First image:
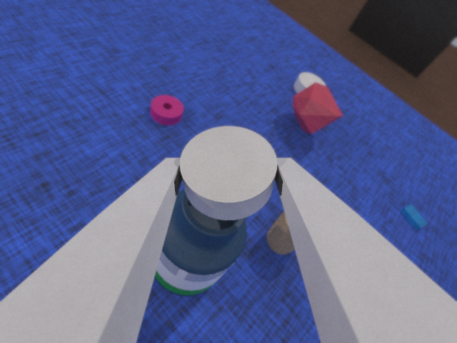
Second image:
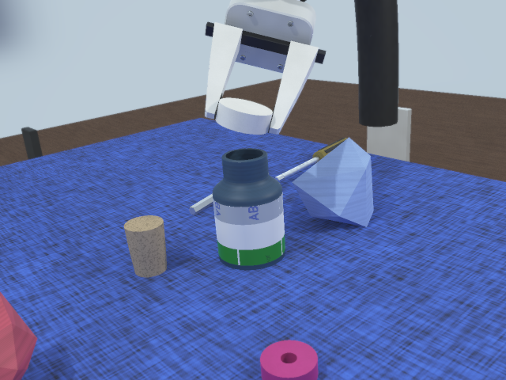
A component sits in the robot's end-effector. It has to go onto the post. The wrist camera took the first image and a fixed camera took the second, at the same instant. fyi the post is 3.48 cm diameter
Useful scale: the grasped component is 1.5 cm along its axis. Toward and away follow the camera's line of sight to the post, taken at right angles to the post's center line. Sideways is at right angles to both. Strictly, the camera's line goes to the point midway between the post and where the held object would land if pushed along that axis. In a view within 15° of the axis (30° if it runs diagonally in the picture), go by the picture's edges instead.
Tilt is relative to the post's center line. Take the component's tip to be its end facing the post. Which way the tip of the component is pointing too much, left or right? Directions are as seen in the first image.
It points too much to the right.
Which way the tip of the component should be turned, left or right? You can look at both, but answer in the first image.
It should be turned to the left.
